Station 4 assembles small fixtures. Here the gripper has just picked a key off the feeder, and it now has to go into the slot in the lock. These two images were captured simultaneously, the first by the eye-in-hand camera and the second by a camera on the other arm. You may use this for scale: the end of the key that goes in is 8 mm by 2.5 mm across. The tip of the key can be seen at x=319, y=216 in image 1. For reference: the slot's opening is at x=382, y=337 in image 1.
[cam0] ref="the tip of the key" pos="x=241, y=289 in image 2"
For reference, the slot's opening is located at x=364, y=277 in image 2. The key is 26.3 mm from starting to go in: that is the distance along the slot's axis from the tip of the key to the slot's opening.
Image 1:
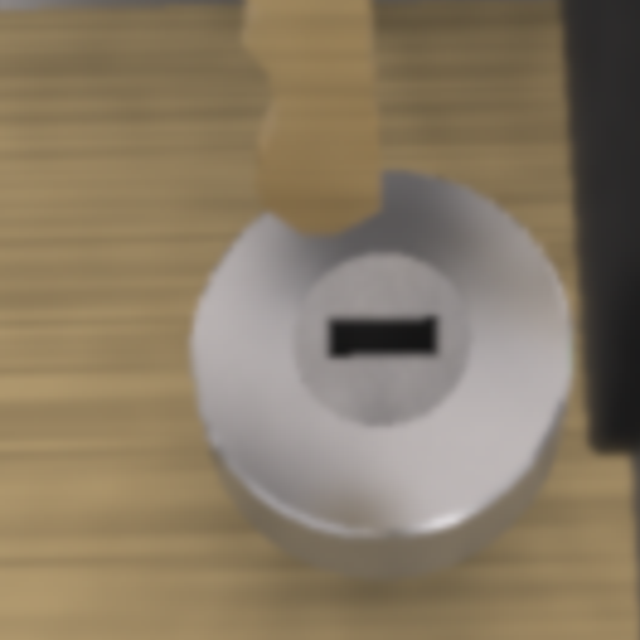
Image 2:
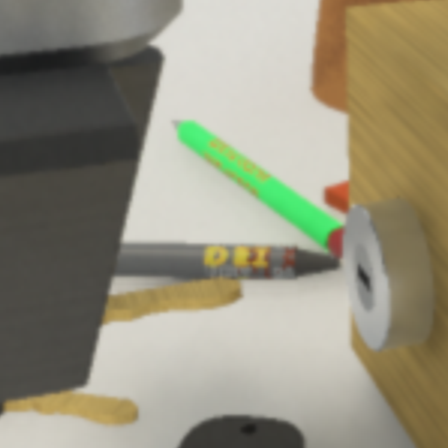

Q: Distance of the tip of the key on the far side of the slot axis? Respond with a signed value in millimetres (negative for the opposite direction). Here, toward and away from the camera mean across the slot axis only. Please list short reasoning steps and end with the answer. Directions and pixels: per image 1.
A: Image 1: tip at x=319, y=216, slot at x=382, y=337
Image 2: tip at x=241, y=289, slot at x=364, y=277
Let g be the gap along the axis, d the offset away from image 1's camera, and s the offset to the right in image 1
s ≈ -3.7 mm
In image 1 it looks 7.7 mm out along the axis: 0.41 g + 0.91 d + 0.03 s = 7.7
In image 2 it looks 24.0 mm out along the axis: 0.96 g + 0.1 d + 0.25 s = 24.0
Solving: g = 26.3 mm, d = -3.3 mm
=> -3.3
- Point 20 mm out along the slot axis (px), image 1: x=375, y=212
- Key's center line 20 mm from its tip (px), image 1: x=300, y=42
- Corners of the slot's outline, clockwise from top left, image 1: x=327, y=318, x=437, y=316, x=438, y=355, x=326, y=358
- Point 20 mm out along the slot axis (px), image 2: x=268, y=293
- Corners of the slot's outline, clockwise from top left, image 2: x=357, y=261, x=370, y=279, x=370, y=293, x=357, y=275
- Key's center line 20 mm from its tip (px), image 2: x=138, y=306
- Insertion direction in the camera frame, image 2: [0.93, -0.08, 0.35]
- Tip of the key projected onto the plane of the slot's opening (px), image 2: x=369, y=268
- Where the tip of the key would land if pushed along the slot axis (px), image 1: x=337, y=382

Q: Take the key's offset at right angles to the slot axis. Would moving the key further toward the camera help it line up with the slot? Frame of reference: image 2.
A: No

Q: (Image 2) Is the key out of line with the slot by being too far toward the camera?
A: Yes

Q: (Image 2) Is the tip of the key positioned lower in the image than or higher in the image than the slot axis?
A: Higher

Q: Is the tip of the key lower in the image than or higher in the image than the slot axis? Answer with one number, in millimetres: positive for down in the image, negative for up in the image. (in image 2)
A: -1.6
